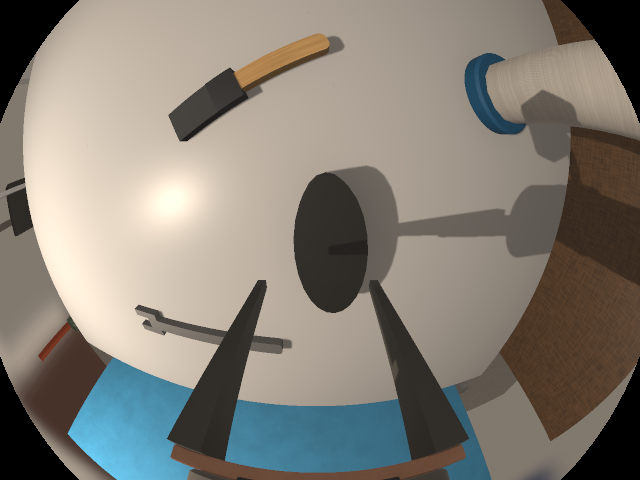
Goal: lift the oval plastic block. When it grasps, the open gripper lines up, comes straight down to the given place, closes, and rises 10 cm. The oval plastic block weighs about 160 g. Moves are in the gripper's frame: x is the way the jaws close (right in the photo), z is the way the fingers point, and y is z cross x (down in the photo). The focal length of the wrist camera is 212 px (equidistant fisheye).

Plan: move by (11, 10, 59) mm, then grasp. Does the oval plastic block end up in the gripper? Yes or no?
Yes

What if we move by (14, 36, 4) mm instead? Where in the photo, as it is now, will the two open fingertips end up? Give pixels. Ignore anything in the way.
(291, 319) and (378, 318)

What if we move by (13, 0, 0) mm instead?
(286, 284) and (388, 282)

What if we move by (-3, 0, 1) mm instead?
(261, 282) and (363, 282)

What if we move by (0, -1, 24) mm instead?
(273, 264) and (363, 264)

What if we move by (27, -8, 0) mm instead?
(308, 274) and (410, 272)

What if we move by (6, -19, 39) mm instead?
(282, 233) and (368, 234)

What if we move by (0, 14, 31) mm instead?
(276, 276) and (359, 276)

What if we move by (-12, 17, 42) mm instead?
(265, 271) and (342, 272)
